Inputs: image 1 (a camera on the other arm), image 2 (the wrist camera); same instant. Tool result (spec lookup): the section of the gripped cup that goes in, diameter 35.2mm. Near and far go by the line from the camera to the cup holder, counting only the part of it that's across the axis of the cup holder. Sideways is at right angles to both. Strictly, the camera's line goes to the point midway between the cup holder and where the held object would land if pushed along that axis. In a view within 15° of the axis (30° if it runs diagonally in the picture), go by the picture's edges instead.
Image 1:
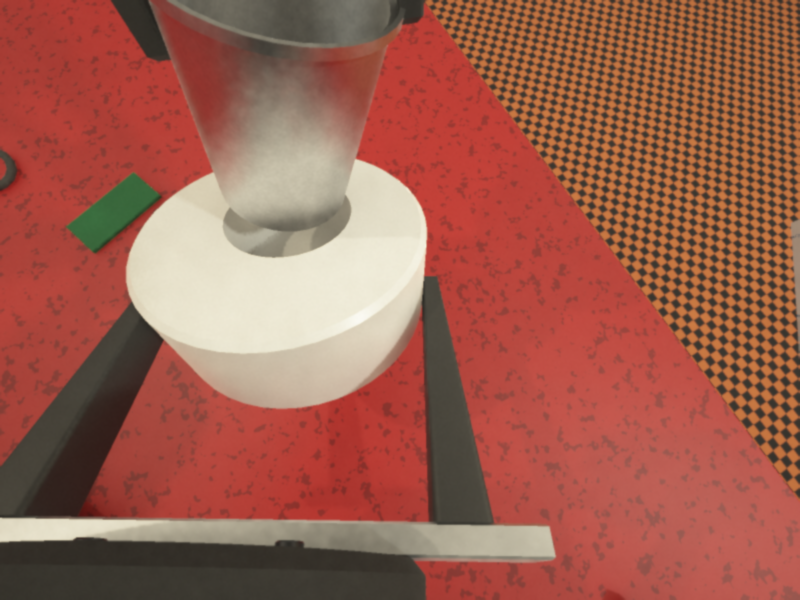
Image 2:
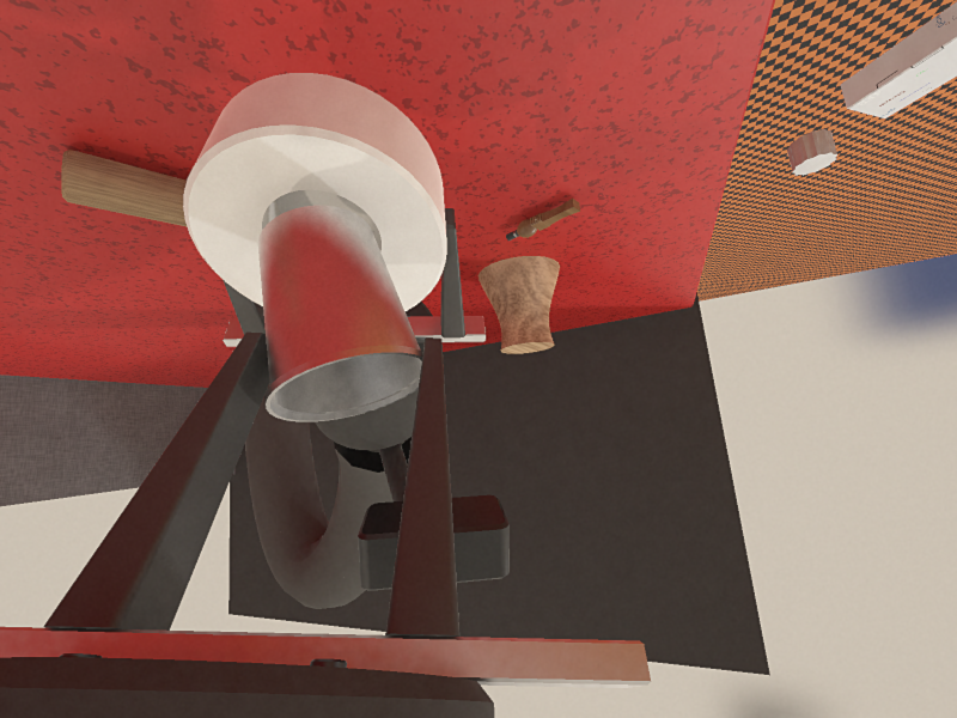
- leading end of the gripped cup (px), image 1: [285, 182]
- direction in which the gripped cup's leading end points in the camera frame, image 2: [-0.33, -0.88, 0.34]
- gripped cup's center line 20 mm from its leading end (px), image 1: [283, 123]
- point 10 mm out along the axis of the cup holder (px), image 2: [320, 260]

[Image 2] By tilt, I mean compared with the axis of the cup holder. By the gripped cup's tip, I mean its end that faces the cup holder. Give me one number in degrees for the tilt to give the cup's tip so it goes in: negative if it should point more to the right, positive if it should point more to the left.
-18°

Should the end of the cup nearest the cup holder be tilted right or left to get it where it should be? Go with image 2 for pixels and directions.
right
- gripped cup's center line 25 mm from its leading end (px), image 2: [335, 311]
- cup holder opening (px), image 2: [324, 240]

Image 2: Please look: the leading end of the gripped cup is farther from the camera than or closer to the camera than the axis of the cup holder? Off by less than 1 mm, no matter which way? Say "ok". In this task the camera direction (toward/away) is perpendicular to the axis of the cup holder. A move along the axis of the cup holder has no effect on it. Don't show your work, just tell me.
closer

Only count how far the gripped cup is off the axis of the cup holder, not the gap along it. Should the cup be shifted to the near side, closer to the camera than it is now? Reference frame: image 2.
No
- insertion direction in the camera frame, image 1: [0.00, 0.63, 0.78]
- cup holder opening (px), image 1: [288, 213]

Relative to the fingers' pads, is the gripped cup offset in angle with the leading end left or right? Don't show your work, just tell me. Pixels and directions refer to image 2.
left
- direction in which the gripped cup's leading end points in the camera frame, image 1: [-0.26, 0.44, 0.86]
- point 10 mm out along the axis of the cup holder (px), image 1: [279, 184]
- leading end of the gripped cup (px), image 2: [318, 245]
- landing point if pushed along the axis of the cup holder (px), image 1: [291, 205]
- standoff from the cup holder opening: 7.9 mm

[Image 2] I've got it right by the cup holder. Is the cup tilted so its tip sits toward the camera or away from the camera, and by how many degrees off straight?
Tip toward the camera, 6°

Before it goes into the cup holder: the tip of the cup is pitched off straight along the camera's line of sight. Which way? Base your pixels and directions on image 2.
Toward the lens
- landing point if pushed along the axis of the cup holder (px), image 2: [321, 230]

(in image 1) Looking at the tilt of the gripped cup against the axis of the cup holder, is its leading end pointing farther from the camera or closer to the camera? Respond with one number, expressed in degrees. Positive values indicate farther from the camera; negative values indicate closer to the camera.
16

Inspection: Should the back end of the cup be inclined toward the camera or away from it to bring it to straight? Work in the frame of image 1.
The back end should be inclined 16° away from the camera.
